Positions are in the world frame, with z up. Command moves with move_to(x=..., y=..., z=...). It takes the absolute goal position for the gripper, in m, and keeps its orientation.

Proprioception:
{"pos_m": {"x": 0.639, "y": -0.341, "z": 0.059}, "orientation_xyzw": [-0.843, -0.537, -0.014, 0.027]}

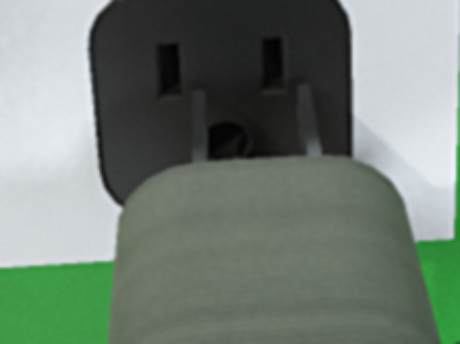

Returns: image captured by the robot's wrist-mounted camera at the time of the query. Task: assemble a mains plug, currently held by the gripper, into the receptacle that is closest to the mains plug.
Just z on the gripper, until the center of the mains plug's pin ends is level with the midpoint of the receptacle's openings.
move_to(x=0.639, y=-0.341, z=0.057)

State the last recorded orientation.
[-0.843, -0.537, -0.014, 0.027]
